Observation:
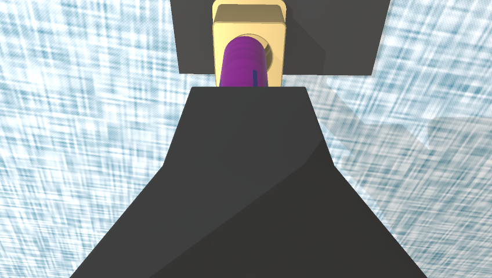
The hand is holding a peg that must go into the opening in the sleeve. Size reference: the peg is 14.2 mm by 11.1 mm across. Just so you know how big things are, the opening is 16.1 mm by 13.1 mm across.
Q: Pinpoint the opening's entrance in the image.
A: (248, 57)
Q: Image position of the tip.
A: (244, 56)
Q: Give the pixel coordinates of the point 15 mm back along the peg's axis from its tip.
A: (244, 77)
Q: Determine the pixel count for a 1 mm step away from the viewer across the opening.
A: 2.8
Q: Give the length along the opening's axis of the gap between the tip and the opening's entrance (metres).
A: 0.0025 m
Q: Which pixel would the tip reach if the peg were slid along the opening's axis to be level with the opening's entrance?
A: (244, 53)
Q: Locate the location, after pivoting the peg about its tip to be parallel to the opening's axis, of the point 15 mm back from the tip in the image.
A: (244, 75)
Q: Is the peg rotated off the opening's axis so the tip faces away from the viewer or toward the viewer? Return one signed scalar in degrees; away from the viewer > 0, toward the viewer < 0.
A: -3
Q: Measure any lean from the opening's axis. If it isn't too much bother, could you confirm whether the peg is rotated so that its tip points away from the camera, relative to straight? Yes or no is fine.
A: No
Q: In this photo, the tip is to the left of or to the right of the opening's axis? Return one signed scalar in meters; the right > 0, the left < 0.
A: -0.0015
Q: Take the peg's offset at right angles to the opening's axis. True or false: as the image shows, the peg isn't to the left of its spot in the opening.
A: False
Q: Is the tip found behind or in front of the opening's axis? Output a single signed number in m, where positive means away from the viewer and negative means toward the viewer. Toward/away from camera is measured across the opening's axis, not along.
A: -0.0015
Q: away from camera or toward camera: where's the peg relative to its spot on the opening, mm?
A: toward camera, 1.5 mm
